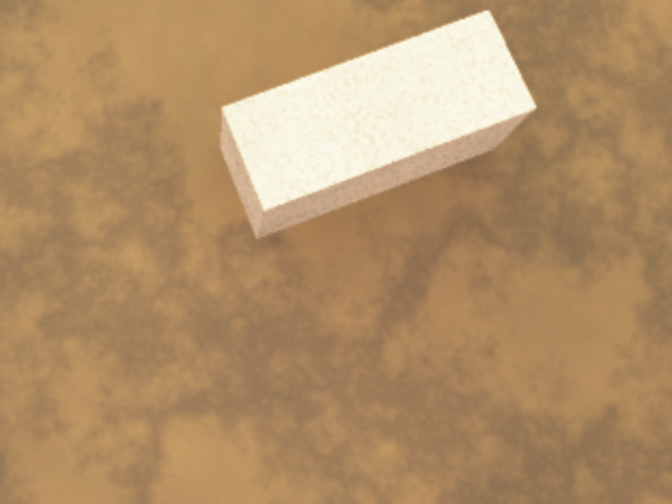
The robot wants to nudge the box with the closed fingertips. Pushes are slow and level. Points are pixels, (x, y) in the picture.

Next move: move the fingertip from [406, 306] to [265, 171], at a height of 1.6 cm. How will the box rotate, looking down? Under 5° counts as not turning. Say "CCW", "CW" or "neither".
CW
